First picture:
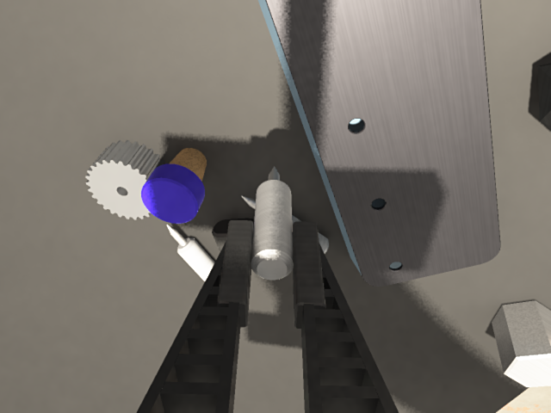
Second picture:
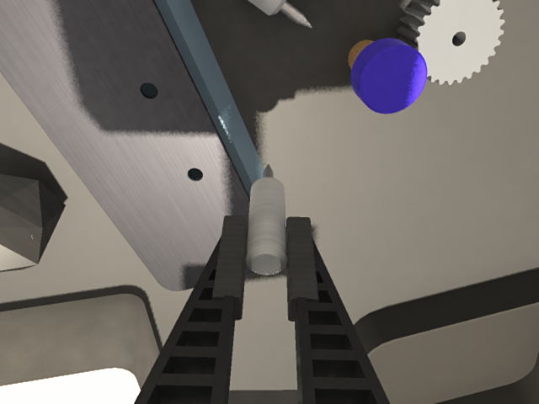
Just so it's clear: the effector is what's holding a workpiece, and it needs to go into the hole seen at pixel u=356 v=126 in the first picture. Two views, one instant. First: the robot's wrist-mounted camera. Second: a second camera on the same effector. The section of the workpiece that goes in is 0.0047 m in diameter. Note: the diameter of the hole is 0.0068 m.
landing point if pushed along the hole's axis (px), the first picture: [274, 153]
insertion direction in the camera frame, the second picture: [0.02, -0.59, 0.80]
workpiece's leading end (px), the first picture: [274, 167]
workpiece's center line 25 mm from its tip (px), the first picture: [273, 202]
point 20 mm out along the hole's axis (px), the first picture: [363, 149]
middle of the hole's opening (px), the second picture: [195, 174]

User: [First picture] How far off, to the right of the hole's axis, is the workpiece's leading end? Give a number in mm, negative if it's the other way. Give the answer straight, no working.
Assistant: -36.8
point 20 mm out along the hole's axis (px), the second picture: [188, 200]
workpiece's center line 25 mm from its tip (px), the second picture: [267, 199]
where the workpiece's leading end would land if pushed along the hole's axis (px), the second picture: [268, 150]

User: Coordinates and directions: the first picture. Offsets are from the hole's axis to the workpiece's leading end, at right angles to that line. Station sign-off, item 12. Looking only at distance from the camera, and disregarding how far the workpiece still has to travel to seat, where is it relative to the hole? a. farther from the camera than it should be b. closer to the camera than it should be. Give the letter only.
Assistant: a

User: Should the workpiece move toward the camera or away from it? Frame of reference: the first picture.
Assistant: toward
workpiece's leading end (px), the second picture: [268, 164]

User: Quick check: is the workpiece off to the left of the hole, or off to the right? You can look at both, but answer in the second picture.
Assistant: It's off to the right.

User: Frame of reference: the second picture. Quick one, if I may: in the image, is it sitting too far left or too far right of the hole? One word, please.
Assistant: right
